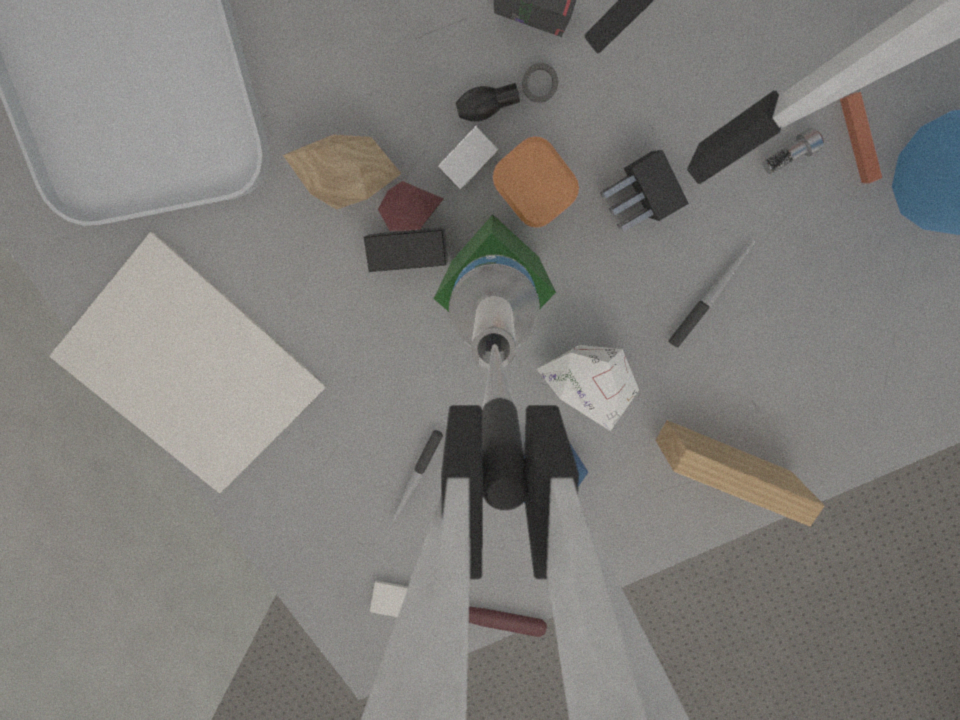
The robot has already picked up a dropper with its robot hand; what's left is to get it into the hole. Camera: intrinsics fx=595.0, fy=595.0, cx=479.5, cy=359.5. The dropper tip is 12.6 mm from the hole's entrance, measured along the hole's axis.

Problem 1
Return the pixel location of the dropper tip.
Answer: [494, 347]
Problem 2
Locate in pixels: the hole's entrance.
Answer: [493, 349]
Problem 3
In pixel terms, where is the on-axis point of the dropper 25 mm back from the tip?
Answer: [496, 375]
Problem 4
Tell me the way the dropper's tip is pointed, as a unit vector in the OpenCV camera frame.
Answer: [0.00, -0.33, 0.94]
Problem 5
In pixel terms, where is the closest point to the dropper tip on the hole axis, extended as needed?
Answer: [493, 360]
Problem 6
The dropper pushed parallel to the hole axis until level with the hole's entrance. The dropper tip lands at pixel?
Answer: [494, 336]
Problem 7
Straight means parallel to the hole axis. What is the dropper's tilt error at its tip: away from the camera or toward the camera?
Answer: The tip is off by 2° toward the camera.
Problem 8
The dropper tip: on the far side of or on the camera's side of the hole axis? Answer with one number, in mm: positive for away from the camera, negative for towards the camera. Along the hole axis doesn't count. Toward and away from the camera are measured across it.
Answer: -4.4
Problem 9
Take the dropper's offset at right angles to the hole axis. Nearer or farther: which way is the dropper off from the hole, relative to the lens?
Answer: Nearer
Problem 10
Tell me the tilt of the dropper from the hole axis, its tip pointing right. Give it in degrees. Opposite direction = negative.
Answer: -1
